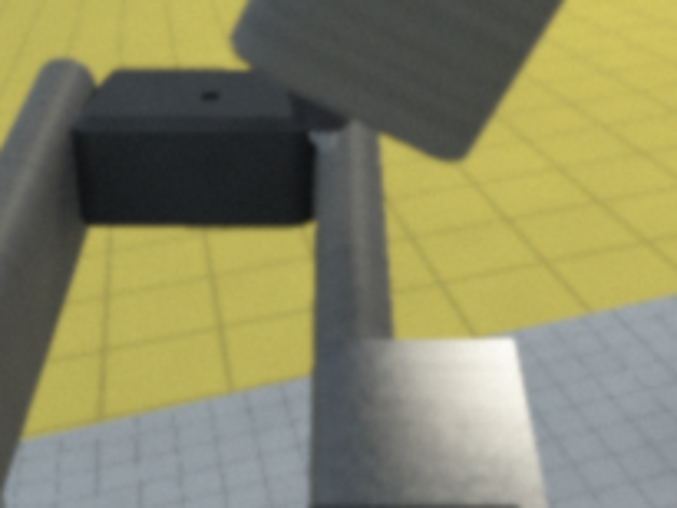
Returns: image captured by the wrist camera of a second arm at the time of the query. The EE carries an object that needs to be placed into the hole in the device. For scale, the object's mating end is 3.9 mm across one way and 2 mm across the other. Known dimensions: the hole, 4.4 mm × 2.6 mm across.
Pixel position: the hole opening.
(210, 96)

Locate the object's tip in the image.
(323, 140)

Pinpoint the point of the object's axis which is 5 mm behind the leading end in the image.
(323, 116)

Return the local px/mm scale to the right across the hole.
7.1

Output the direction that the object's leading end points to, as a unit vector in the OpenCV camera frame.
[-0.03, 0.56, 0.83]

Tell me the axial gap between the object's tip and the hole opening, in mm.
1.1

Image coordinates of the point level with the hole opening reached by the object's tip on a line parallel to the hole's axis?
(323, 149)

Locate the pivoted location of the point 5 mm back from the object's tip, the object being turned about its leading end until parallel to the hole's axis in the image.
(323, 102)

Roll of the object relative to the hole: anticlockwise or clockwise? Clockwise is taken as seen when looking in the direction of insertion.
anticlockwise

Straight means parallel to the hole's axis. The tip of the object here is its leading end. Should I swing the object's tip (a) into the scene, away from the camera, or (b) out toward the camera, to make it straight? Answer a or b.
b

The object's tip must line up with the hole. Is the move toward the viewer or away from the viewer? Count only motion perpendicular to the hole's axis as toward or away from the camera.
away

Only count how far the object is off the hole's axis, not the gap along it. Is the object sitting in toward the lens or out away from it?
in

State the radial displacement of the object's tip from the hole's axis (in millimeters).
26.1
